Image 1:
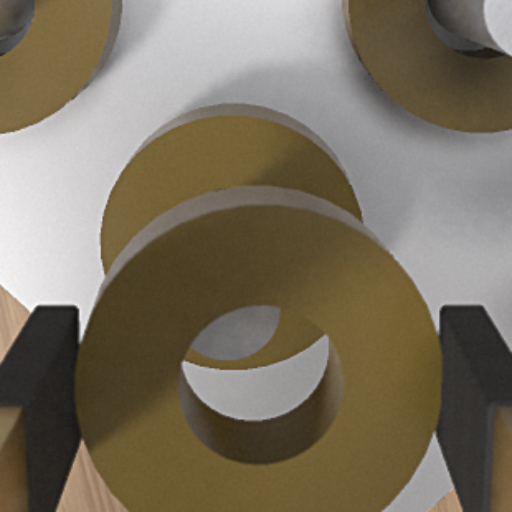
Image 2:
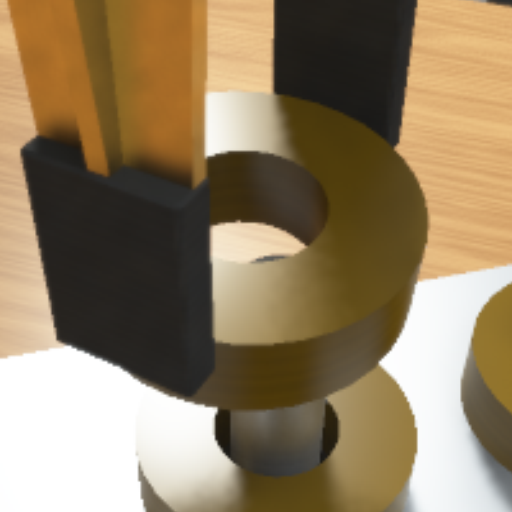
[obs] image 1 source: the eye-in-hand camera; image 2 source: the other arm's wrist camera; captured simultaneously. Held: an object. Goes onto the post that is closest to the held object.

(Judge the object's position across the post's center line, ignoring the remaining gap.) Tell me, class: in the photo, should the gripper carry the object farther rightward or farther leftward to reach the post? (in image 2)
It should carry it farther rightward.
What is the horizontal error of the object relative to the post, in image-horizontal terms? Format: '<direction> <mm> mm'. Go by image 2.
left 6.9 mm
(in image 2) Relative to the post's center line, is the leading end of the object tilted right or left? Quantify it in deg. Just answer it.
1 deg left
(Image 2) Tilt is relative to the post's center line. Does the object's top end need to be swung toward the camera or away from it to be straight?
The top end needs to be swung away from the camera.
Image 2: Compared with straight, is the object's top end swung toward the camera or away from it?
The top end is swung toward the camera.
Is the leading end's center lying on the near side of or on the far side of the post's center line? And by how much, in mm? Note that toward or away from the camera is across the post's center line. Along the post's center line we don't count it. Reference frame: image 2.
2.1 mm to the near side
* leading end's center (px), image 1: (254, 349)
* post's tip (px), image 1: (226, 310)
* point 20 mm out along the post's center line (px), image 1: (222, 357)
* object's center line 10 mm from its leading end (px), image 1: (258, 370)
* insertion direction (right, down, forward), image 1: [0.00, -0.17, 0.99]
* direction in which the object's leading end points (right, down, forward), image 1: [-0.07, -0.11, 0.99]
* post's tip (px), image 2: (283, 289)
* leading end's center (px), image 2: (244, 274)
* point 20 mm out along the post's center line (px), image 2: (288, 198)
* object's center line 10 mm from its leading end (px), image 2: (246, 232)
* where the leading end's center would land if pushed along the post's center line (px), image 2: (244, 296)
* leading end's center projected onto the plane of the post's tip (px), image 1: (255, 337)
